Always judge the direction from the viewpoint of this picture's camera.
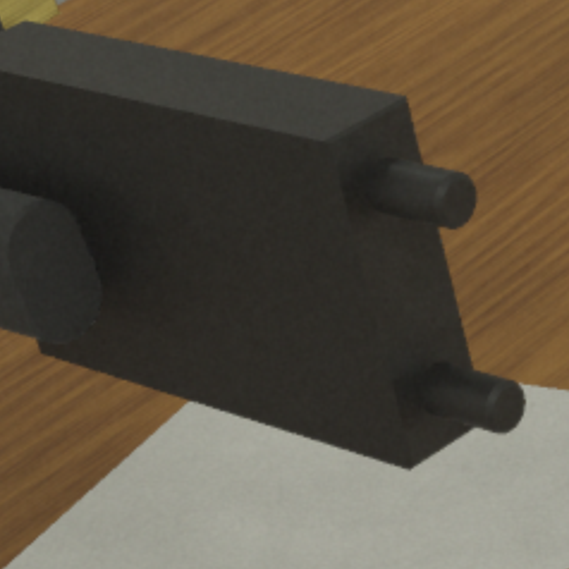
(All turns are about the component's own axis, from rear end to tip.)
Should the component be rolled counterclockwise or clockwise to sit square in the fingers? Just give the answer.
counterclockwise

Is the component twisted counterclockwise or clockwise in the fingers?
clockwise
